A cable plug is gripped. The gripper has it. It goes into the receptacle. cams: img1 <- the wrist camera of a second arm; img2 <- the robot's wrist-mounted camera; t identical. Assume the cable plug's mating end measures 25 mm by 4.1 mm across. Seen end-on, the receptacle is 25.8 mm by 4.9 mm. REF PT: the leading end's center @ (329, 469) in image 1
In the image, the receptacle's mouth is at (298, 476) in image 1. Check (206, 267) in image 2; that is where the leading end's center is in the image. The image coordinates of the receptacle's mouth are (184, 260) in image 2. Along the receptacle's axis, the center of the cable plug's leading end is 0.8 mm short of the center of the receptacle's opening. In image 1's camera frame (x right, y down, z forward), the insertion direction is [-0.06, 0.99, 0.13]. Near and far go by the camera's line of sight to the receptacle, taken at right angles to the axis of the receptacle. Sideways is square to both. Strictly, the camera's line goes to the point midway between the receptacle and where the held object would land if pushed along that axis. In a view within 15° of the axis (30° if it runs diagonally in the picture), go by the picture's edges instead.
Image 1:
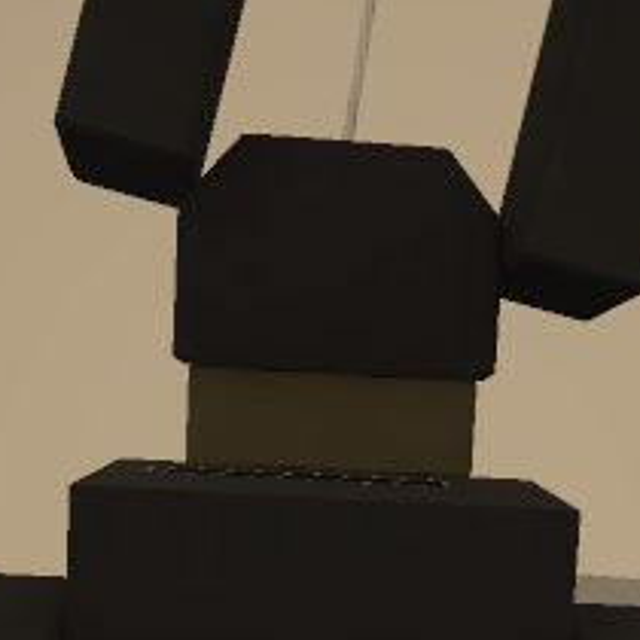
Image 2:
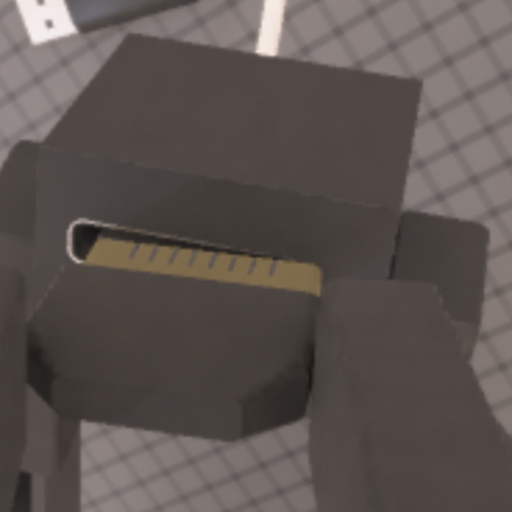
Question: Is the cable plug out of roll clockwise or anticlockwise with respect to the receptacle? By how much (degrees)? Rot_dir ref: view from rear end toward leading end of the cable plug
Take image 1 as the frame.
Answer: Anticlockwise, 4°

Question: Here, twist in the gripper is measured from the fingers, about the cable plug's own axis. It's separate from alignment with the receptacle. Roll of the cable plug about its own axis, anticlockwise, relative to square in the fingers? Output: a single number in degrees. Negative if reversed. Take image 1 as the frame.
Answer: 1

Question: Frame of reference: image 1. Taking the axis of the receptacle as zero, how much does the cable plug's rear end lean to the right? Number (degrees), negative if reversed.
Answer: 0
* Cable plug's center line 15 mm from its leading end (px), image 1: (337, 296)
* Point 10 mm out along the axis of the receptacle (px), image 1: (304, 362)
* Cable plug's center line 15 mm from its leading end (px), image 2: (176, 337)
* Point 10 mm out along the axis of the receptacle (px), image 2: (163, 305)
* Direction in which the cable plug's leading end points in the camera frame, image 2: [0.21, -0.45, 0.87]
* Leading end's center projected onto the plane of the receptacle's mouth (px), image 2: (207, 264)
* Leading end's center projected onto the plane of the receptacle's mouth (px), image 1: (328, 478)
